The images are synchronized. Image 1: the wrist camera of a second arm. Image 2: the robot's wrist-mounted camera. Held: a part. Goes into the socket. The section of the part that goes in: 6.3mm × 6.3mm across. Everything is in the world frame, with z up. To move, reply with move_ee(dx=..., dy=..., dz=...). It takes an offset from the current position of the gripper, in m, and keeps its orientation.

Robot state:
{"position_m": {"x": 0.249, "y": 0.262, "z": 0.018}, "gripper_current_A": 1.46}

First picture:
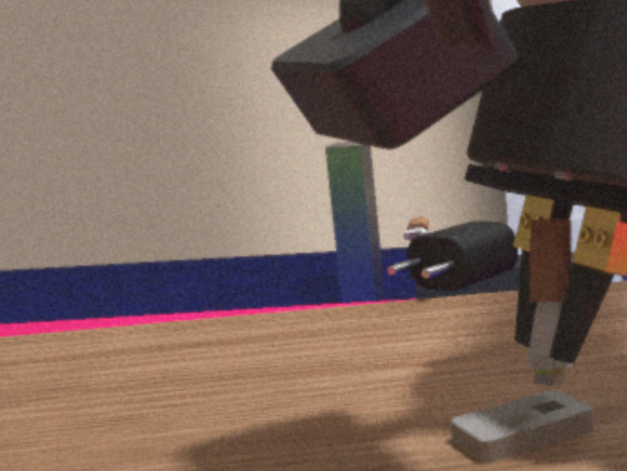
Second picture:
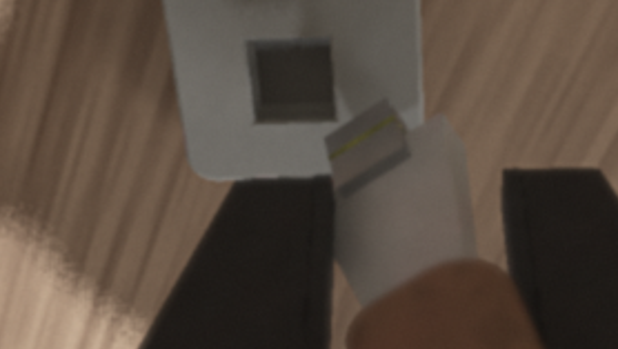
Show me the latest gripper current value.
1.46 A
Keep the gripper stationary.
move_ee(dx=0.000, dy=0.000, dz=0.000)
